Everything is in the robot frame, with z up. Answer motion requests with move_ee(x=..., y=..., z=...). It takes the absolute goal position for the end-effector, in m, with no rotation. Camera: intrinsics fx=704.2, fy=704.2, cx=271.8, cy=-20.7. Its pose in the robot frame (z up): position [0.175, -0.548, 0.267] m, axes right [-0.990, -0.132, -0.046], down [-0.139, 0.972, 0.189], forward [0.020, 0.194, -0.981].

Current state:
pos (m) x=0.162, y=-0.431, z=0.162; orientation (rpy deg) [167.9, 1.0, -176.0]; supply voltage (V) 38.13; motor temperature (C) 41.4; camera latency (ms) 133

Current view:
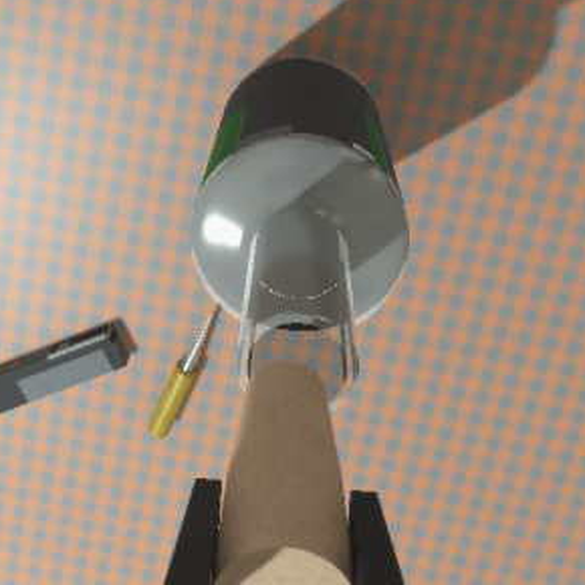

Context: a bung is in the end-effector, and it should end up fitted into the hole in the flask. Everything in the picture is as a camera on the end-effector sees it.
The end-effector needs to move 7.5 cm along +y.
move_ee(x=0.162, y=-0.356, z=0.162)

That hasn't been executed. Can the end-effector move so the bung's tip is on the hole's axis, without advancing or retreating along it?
move_ee(x=0.160, y=-0.436, z=0.162)
